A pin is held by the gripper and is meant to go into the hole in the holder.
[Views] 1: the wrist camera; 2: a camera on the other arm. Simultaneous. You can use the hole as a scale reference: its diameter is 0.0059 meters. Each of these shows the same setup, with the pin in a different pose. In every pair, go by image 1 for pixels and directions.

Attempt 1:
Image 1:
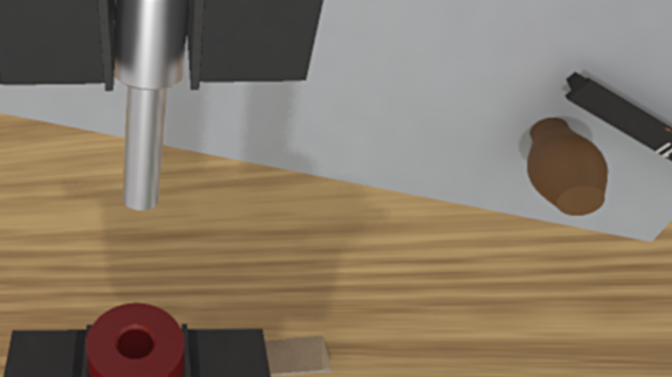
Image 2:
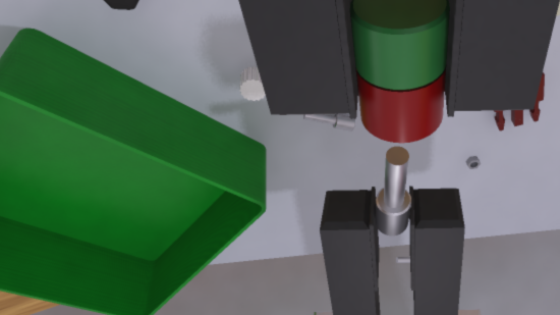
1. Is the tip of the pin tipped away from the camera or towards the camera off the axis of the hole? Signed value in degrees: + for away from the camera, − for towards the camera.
-7

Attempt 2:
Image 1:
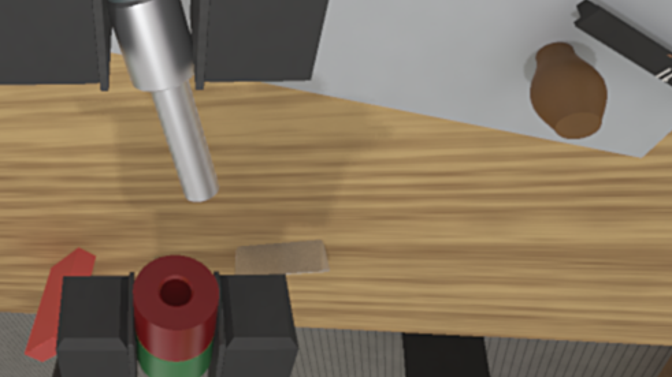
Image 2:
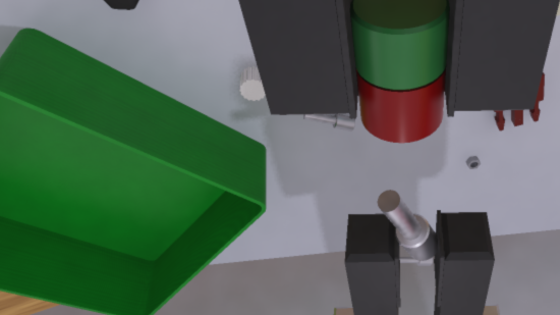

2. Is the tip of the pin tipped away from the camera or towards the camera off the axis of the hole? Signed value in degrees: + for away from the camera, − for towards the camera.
-12

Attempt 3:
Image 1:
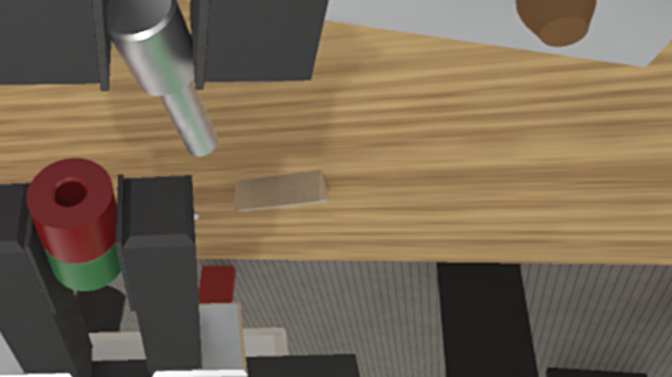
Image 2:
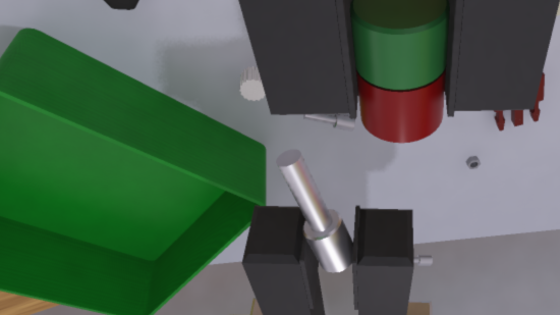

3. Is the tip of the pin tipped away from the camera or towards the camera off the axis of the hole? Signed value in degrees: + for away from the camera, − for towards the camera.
6

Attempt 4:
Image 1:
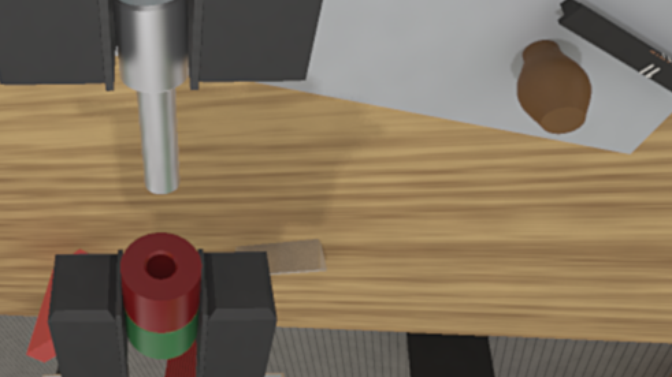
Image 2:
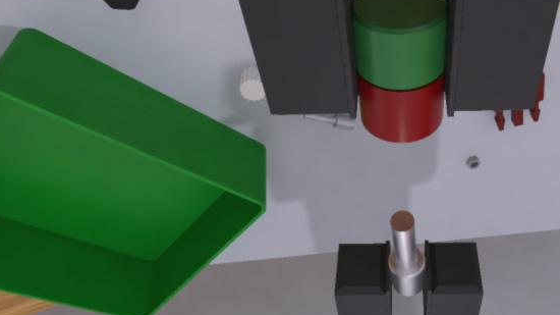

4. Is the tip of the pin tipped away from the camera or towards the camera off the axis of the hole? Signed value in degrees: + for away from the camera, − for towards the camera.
-5
